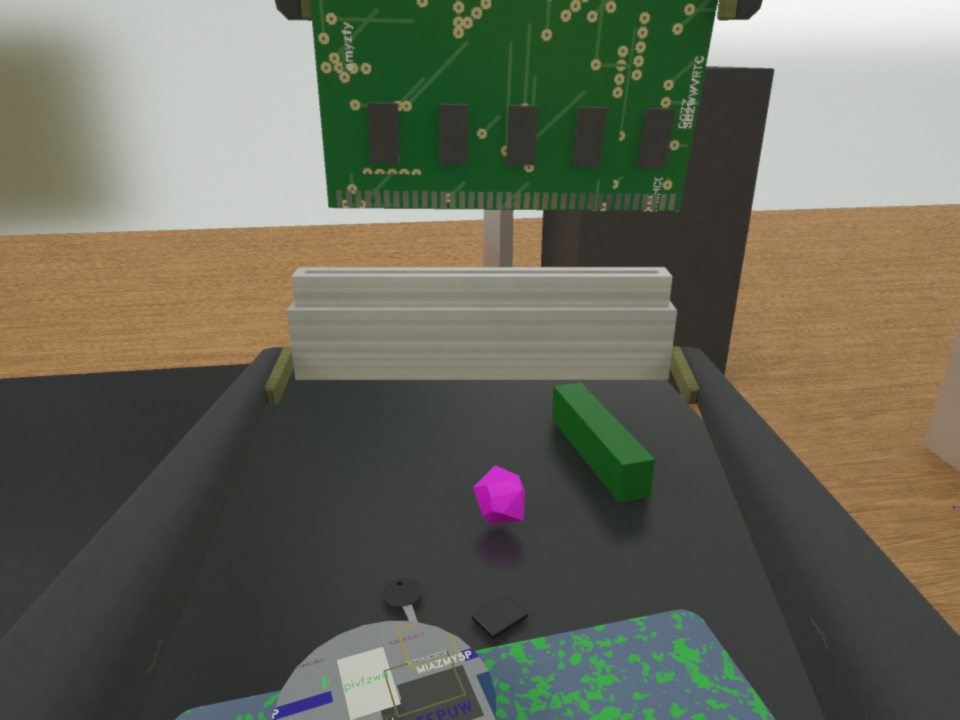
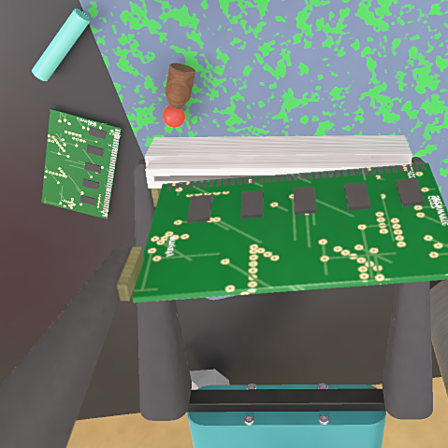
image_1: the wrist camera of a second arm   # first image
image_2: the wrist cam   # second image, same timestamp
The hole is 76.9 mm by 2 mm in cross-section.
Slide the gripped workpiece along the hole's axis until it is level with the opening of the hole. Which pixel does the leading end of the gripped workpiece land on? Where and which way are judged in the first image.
[505, 263]

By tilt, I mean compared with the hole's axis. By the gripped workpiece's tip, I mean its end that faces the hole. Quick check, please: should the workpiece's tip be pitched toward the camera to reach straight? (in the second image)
No

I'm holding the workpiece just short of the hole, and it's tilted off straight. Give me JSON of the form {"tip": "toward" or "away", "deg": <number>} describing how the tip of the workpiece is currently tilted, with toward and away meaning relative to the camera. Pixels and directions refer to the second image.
{"tip": "toward", "deg": 6}

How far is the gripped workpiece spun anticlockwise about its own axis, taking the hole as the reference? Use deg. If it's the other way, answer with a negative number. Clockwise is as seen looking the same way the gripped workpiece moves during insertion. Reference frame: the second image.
+4

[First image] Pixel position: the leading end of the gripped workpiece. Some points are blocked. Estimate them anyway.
[506, 209]

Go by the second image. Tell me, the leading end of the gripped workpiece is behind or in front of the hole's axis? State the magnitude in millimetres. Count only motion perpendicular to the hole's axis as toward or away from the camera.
in front, 6.5 mm

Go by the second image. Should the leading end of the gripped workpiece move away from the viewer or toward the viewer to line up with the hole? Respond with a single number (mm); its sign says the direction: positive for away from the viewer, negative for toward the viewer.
+6.5

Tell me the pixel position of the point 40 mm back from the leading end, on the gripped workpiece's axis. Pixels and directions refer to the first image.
[517, 2]

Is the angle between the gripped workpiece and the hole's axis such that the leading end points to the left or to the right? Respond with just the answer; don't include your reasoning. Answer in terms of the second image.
left

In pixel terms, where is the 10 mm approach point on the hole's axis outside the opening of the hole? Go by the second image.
[277, 191]

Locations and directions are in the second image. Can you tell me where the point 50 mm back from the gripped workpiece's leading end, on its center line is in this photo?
[301, 286]

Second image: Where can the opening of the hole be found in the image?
[277, 177]

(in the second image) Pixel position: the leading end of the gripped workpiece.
[294, 175]

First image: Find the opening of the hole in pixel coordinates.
[481, 272]

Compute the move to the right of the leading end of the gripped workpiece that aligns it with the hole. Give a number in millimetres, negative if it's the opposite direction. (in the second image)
-5.0

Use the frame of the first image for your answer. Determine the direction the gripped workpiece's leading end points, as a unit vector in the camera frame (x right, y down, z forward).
[-0.03, 0.86, 0.52]

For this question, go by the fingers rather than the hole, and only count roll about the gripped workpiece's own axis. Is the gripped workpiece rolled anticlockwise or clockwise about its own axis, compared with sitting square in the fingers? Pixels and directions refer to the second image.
anticlockwise

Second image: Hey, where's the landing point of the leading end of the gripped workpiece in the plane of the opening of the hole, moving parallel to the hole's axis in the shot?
[295, 158]

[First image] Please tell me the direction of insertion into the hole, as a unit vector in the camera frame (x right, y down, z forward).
[0.00, 0.91, 0.42]

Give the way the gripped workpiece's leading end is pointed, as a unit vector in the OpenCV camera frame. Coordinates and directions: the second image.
[-0.03, -0.62, 0.78]

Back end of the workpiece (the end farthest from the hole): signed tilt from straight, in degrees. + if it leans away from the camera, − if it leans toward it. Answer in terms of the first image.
-6°

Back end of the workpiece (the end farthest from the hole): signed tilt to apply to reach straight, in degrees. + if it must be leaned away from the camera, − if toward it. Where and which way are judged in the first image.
6°
